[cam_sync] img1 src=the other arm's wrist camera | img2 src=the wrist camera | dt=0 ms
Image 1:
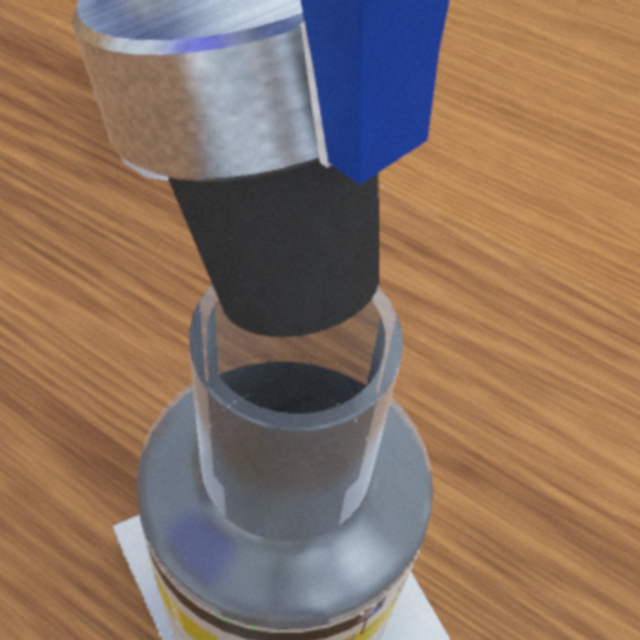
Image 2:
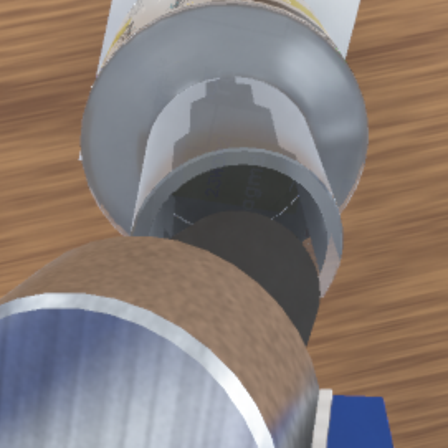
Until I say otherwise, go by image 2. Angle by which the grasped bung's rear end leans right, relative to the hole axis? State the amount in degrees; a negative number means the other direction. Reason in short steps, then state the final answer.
Leading end at (242, 286)
30 mm back along its center line: (149, 405)
If it were straight, that would be at (253, 414)
The difference has a component of 104.6 px left
At about 9.46 px/mm, that's 104.6 / 9.46 = 11.1 mm
Its rear end leans asin(11.1 / 30) = 22° that way, so its leading end points right
So: -22
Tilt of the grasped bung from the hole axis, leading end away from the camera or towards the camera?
Away
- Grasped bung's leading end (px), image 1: (299, 286)
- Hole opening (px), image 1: (295, 335)
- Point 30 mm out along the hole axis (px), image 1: (306, 202)
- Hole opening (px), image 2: (239, 248)
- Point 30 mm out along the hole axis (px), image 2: (248, 352)
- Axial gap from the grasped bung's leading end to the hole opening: 12.6 mm
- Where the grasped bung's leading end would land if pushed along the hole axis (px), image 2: (239, 248)
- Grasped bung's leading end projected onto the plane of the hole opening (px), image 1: (295, 335)
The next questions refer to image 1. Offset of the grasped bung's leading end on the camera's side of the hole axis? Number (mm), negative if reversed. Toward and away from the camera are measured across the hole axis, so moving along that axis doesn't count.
0.0
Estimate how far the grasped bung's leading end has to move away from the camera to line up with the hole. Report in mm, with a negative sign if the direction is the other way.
0.0
